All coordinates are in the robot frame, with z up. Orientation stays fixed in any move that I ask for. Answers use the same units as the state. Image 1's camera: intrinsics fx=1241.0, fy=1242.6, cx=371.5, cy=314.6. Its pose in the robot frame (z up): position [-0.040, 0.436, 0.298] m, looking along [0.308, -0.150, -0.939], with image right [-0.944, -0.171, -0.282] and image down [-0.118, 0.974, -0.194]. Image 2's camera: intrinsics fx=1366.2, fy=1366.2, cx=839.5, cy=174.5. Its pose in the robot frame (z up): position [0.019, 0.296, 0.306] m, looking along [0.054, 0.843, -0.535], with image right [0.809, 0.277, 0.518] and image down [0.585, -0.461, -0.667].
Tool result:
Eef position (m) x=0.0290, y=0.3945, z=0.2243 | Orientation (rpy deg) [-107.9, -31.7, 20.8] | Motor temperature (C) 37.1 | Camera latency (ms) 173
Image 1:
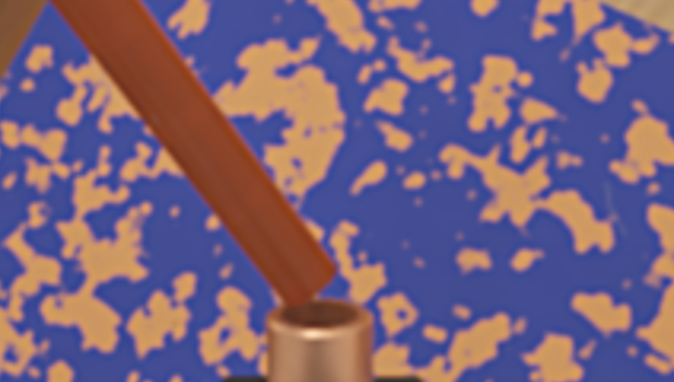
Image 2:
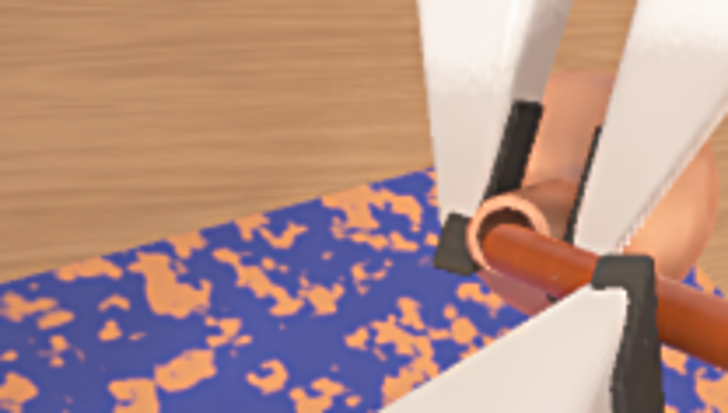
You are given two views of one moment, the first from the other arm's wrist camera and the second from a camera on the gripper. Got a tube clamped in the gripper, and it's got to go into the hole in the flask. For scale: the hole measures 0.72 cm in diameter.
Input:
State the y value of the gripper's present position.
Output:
0.3945
